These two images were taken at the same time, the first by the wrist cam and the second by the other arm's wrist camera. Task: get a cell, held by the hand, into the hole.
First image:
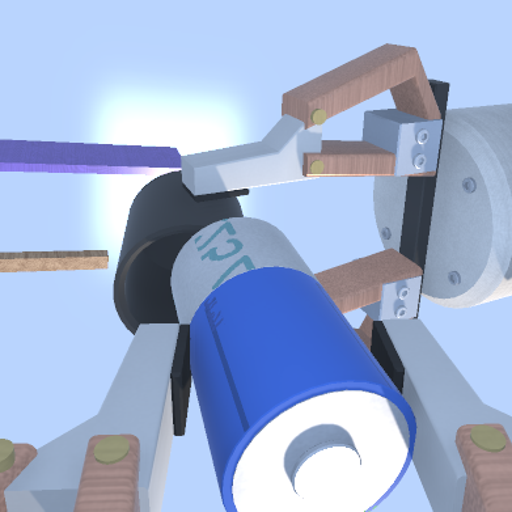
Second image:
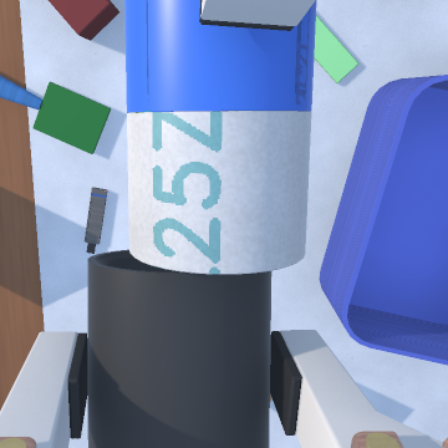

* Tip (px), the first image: [235, 274]
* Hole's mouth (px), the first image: [188, 292]
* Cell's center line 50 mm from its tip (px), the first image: [300, 416]
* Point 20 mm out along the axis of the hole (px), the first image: [190, 337]
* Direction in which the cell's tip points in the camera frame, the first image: [-0.28, -0.37, 0.89]
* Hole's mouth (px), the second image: [179, 258]
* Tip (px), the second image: [215, 250]
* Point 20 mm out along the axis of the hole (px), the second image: [179, 164]
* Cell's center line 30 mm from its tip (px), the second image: [217, 89]
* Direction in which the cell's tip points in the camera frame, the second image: [0.01, 0.98, 0.18]
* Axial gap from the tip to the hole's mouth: 3 mm
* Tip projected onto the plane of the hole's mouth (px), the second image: [215, 266]
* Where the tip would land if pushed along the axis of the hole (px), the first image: [233, 268]
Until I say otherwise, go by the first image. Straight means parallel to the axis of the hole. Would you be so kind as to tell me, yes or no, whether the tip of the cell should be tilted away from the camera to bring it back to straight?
Yes
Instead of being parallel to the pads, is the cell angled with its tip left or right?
Left
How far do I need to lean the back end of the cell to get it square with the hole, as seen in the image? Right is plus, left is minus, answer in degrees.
-7.6°
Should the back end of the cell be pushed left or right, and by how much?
Left, 7.6°
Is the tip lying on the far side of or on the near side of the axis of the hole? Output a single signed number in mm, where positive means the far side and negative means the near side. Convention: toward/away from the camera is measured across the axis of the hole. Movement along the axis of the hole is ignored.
-5
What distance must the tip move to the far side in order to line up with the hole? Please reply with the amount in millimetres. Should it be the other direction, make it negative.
+5
